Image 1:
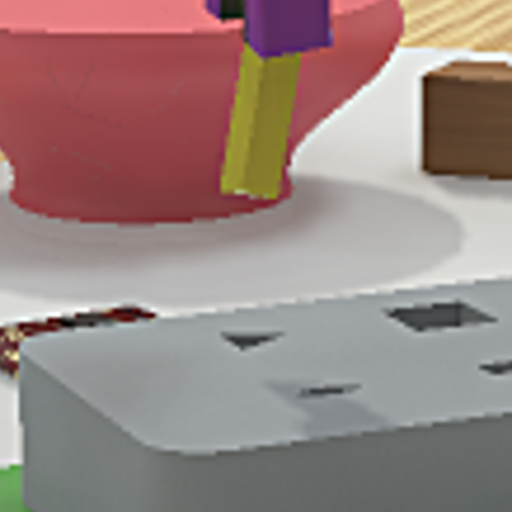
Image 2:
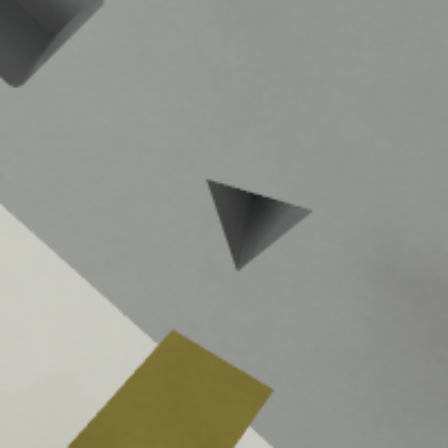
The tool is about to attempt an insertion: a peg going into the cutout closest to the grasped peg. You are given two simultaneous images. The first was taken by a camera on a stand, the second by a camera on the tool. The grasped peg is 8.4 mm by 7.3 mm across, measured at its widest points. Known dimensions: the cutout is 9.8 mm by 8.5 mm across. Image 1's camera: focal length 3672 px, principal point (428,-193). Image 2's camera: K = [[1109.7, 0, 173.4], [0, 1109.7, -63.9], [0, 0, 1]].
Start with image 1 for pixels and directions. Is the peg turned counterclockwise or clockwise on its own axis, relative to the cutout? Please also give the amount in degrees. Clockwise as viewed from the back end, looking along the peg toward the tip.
Clockwise, 1°
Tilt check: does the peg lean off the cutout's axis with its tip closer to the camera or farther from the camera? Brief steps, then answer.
If it were straight, the peg would be seen about 78° from end-on
It's seen about 92° from end-on
Its back end leans 92 - 78 = 14° farther from the camera, so its tip points closer to the camera
=> Closer
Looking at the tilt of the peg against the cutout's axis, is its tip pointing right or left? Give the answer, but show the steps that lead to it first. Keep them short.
Tip at (245,194)
10 mm back along its center line: (257,123)
If it were straight, that would be at (244,123)
The difference has a component of 13.0 px right
At about 7.11 px/mm, that's 13.0 / 7.11 = 1.8 mm
Its back end leans asin(1.8 / 10) = 10° that way, so its tip points left
=> Left
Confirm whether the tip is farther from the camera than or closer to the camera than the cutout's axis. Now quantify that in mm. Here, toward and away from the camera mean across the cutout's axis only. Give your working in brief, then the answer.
Image 1: tip at (245,194), cutout at (248,339)
Image 2: tip at (214,384), cutout at (252,220)
Let g be the gap along the axis, d the offset away from image 1's camera, and s the offset to the right in image 1
s ≈ -0.1 mm
In image 1 it looks 20.1 mm out along the axis: 0.97 g + 0.25 d = 20.1
In image 2 it looks -0.2 mm across the axis (right is positive): -0.82 d - 0.58 s = -0.2
Solving: g = 20.6 mm, d = 0.3 mm
=> Farther, 0.3 mm
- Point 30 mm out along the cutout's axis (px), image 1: (245,128)
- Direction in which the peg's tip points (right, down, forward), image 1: [-0.16, 0.98, -0.15]
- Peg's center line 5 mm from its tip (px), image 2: (181,426)
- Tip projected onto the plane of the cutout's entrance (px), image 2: (249,223)
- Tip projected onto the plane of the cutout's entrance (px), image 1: (247,338)
